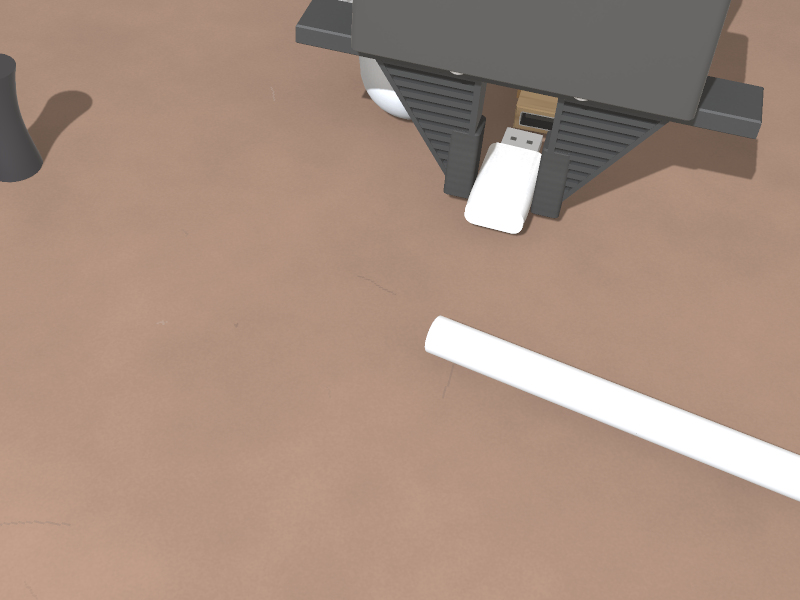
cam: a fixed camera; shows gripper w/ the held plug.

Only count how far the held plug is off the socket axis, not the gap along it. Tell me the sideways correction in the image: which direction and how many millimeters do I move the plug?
Right, 3.2 mm
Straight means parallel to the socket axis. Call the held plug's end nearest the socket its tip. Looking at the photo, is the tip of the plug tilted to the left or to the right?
To the right.
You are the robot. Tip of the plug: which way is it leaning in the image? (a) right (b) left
a
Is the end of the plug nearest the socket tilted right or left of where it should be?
right
